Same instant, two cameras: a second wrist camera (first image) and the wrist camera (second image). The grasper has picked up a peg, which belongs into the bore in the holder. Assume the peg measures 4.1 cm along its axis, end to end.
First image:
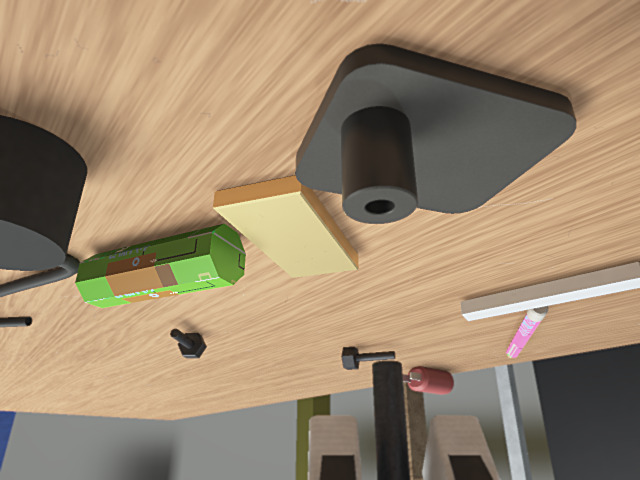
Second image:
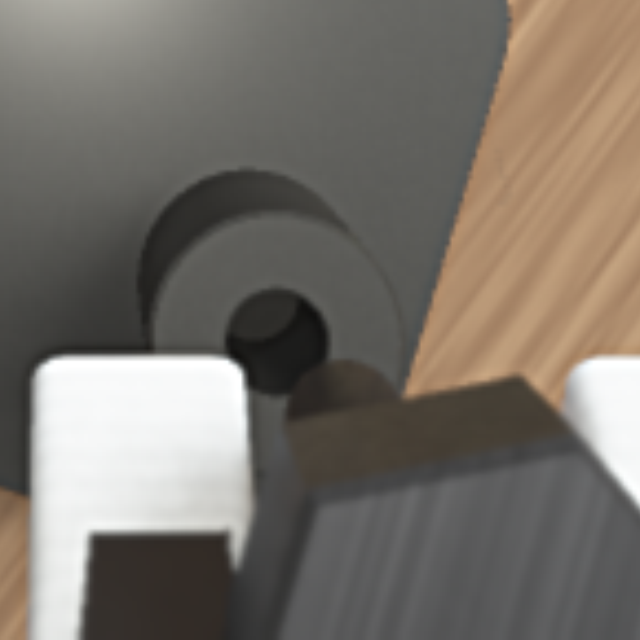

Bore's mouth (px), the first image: (379, 207)
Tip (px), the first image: (386, 363)
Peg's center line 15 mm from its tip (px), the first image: (391, 440)
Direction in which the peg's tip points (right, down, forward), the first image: [0.00, -0.90, 0.43]
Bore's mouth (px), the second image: (277, 343)
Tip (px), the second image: (343, 420)
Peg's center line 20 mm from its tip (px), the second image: (402, 533)
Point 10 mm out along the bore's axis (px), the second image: (292, 376)
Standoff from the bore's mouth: 35.7 mm
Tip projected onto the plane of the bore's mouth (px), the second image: (276, 294)
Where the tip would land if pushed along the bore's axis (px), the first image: (378, 214)
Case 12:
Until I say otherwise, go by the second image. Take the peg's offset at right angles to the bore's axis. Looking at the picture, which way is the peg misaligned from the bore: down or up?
Up
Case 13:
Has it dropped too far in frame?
No
